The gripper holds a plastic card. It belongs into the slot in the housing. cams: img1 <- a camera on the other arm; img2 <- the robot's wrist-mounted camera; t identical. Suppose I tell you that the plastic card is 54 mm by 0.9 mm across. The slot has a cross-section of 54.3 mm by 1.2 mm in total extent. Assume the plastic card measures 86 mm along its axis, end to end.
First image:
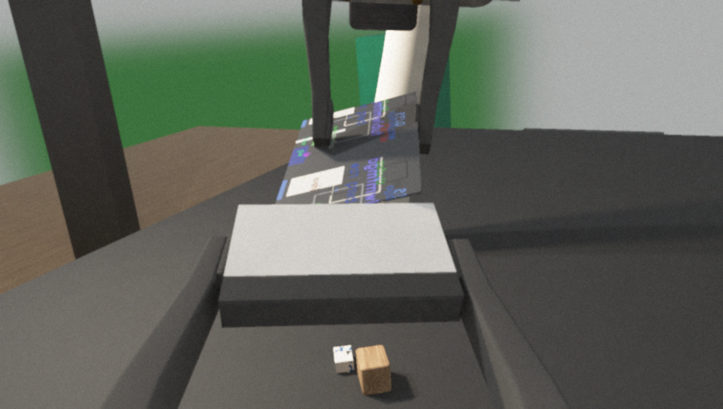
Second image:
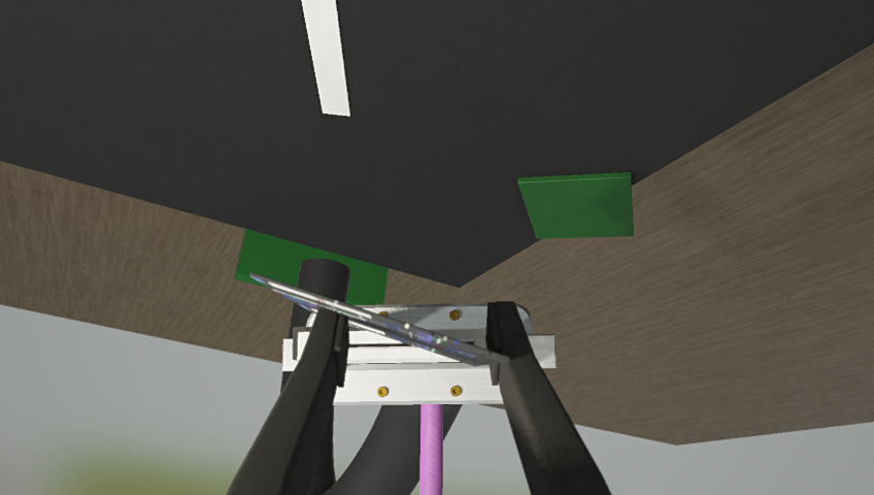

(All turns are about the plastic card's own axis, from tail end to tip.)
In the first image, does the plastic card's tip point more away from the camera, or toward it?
Toward
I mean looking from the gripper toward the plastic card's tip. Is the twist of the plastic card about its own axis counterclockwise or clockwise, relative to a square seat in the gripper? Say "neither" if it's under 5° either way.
Clockwise
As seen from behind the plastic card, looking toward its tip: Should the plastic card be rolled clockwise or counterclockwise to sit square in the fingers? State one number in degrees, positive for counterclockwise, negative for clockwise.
+19
